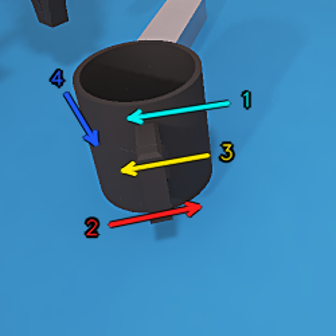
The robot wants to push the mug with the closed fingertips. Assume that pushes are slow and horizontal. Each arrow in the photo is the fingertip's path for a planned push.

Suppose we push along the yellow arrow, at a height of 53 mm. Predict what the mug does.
It slides, and turns clockwise by about 30° (seen from above).
